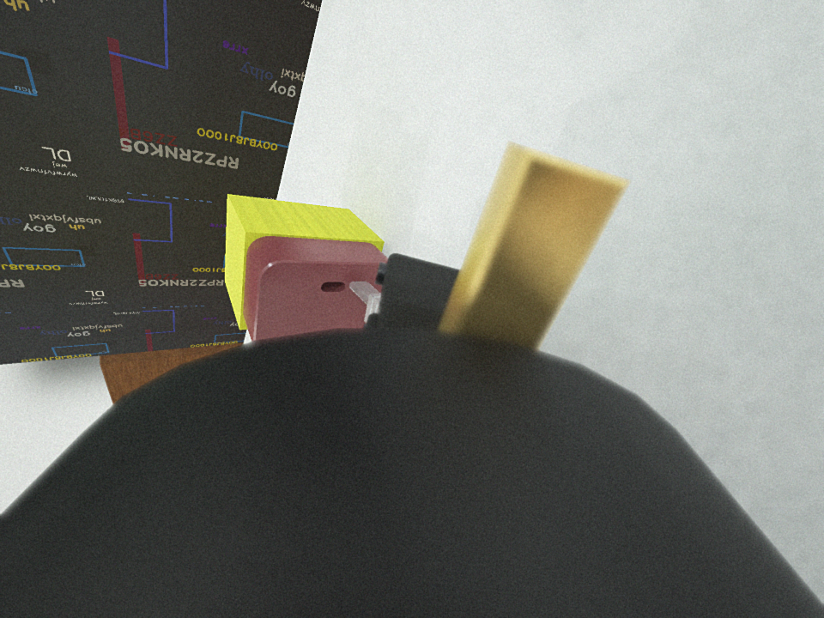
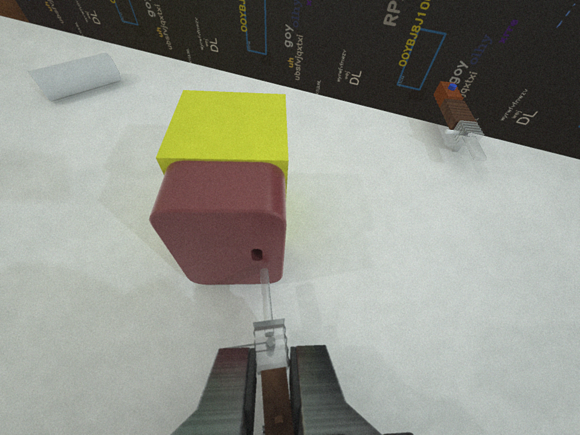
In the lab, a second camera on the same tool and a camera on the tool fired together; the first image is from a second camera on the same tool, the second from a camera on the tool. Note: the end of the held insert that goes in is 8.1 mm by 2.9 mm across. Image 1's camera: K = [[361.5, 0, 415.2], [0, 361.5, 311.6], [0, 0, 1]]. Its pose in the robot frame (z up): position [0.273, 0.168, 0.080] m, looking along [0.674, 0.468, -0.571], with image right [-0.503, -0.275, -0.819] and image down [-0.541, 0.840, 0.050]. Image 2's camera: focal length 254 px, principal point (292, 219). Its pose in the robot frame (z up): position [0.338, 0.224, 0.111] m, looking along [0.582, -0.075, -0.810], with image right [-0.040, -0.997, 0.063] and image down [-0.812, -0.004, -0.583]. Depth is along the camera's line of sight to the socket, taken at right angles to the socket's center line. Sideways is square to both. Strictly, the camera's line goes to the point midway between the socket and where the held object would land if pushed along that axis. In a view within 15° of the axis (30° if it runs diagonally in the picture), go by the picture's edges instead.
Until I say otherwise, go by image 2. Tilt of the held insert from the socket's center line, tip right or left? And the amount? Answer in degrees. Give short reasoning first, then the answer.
Tip at (264, 272)
30 mm back along its center line: (272, 362)
If it were straight, that would be at (261, 363)
The difference has a component of 10.5 px right
At about 3.23 px/mm, that's 10.5 / 3.23 = 3.3 mm
Its rear end leans asin(3.3 / 30) = 6° that way, so its tip points left
So: left, 6 deg
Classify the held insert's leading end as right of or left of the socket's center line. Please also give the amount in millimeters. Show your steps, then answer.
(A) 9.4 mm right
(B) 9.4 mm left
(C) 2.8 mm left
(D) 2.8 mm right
Tip at (264, 272), socket at (256, 255)
Gap along the axis ≈ 3.0 mm
Pushed straight in, it lands at (264, 265)
Its miss has a component of 7.7 px right
Scale that way ≈ 2.71 px/mm
Offset = 7.7 / 2.71 = 2.8 mm
So: D
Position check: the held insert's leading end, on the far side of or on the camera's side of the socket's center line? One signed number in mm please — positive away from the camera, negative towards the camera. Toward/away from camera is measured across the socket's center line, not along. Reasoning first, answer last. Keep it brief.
Image 2: tip at (264, 272), socket at (256, 255)
Image 1: tip at (359, 285), socket at (333, 286)
Let g be the gap along the axis, d the offset away from image 2's camera, and s the offset to the right in image 2
s ≈ 2.9 mm
In image 2 it looks 6.5 mm out along the axis: 0.89 g + 0.47 d - 0.01 s = 6.5
In image 1 it looks 8.0 mm across the axis (right is positive): 0.74 d + 0.68 s = 8.0
Solving: g = 3.0 mm, d = 8.1 mm
So: 8.1
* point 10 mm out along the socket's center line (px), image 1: (343, 301)
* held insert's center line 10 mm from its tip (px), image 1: (371, 296)
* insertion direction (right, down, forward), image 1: [-0.50, -0.54, 0.67]
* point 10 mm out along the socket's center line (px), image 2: (255, 281)
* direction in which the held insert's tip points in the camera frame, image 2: [-0.15, -0.81, 0.57]
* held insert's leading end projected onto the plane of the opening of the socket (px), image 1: (355, 281)
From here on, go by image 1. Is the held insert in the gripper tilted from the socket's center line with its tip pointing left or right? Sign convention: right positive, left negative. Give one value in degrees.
-4
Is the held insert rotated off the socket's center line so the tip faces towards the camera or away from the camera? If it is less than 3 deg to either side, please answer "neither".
away
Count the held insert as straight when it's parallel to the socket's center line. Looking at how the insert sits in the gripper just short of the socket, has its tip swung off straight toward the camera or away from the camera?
Its tip has swung 4° away from the camera.
